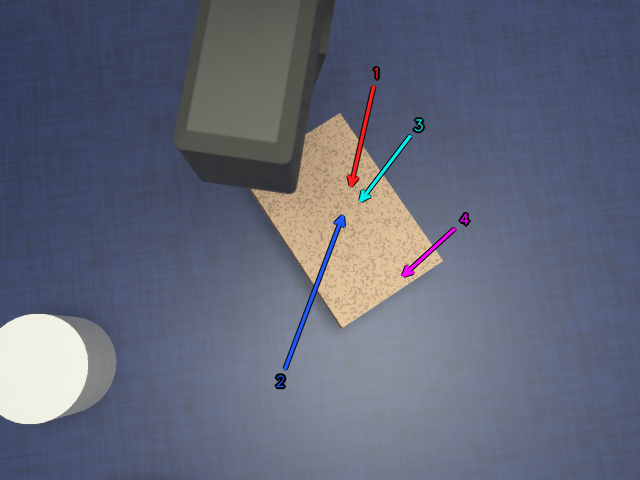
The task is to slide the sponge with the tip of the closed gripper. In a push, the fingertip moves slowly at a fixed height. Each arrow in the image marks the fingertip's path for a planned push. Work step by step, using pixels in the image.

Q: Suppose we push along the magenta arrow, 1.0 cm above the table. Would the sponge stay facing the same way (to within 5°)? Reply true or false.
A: Center of mass: (340, 222)
Path: (454, 229) to (403, 274)
Looking along the push, its line passes 4.4 cm left of the center of mass.
Pushing on the left turns it clockwise.
Answer: false
